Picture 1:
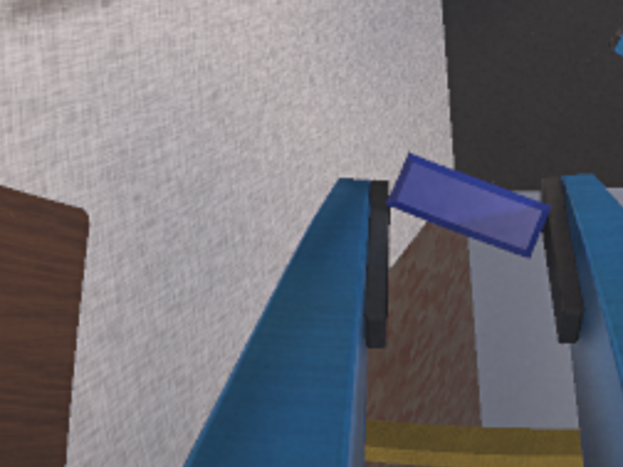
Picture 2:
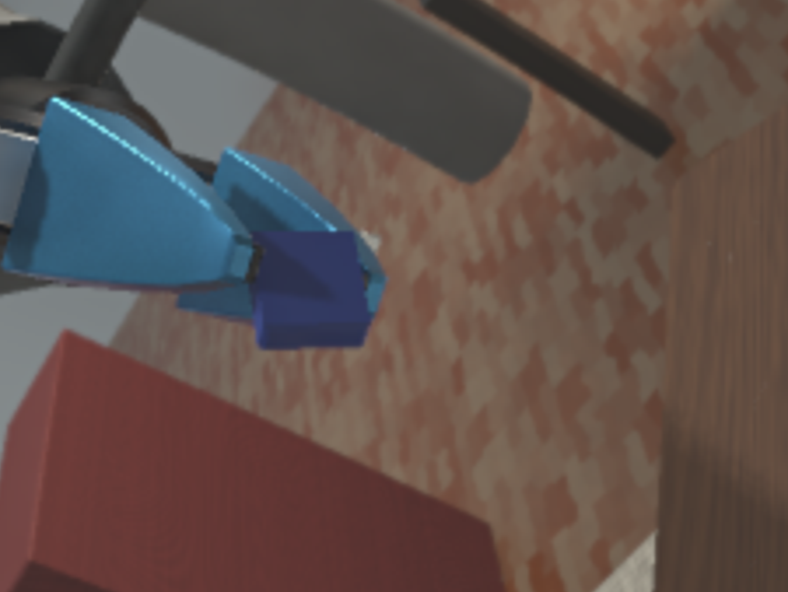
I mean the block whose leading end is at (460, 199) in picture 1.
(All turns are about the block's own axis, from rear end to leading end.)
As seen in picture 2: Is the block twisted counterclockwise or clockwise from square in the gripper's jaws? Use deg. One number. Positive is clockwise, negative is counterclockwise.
-22.5
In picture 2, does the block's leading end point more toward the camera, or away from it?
toward
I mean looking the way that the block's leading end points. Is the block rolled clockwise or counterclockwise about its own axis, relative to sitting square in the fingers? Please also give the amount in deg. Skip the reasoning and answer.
22.5 degrees clockwise
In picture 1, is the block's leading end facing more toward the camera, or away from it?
away
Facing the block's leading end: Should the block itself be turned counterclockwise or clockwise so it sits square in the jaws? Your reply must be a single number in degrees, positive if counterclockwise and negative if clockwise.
-22.5
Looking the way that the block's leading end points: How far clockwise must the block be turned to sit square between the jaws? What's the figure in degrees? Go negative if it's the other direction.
-22.5
